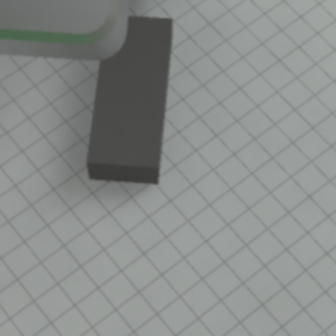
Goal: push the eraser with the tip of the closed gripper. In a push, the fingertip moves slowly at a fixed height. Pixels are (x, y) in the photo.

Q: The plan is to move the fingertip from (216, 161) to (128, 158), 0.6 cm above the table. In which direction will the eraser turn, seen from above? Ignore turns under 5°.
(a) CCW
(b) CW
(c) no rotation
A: b
